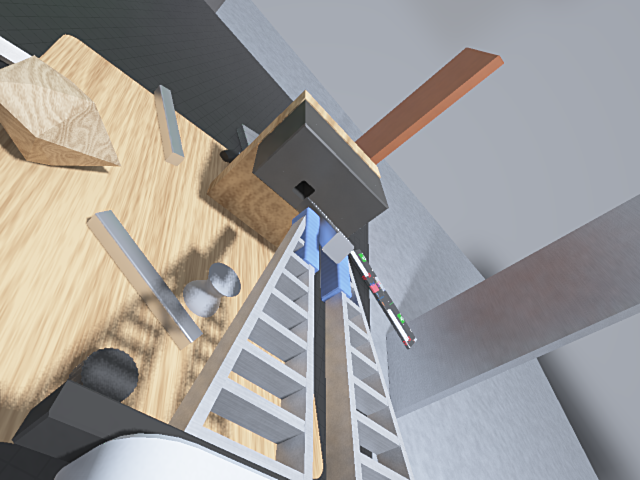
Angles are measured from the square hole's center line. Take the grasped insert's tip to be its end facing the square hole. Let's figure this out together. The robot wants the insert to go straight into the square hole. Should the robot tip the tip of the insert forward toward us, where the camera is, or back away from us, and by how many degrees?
Forward toward us, 22 degrees.
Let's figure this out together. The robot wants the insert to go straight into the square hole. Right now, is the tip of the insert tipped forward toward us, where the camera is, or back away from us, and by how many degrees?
Back away from us, 22 degrees.
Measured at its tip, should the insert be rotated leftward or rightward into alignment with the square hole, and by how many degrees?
Rightward, 9°
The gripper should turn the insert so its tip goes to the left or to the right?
So the tip goes to the right.
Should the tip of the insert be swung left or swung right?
It should be swung right.
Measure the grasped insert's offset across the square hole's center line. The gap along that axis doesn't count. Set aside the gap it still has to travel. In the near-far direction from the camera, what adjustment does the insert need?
Move it nearer the camera.
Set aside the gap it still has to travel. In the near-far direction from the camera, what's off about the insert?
It's too far from the camera.
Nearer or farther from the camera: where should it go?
nearer
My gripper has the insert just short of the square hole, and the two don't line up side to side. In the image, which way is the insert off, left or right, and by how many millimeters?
Right, 2.2 mm
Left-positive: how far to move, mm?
2.2 mm
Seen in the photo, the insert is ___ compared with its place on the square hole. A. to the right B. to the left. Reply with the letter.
A
